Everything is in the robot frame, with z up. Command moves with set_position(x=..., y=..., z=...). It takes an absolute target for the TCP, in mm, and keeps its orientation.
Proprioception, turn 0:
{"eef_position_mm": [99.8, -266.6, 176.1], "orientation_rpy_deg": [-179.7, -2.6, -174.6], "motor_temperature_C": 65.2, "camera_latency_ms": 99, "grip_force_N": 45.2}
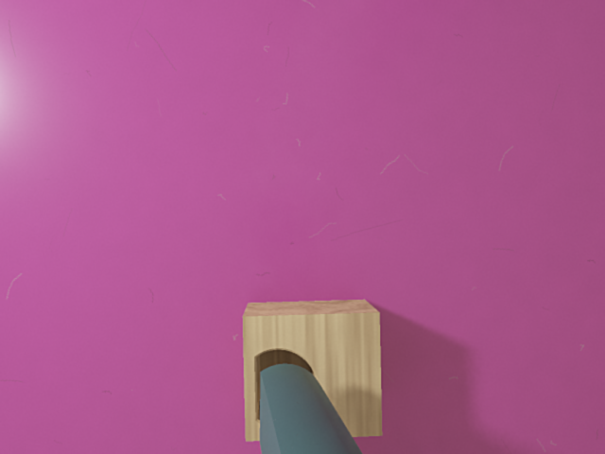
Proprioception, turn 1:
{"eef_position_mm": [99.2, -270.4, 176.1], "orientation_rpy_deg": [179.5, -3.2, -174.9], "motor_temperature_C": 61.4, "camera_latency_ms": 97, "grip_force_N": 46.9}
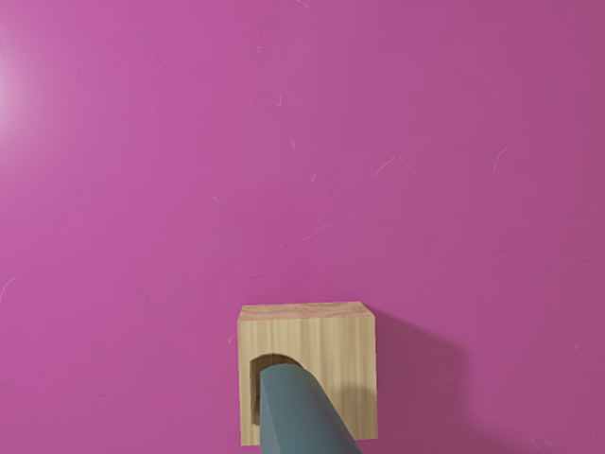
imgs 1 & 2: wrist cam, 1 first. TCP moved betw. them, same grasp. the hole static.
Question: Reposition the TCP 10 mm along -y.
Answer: set_position(x=99.2, y=-280.4, z=176.1)
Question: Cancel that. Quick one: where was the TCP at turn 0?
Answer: [99.8, -266.6, 176.1]
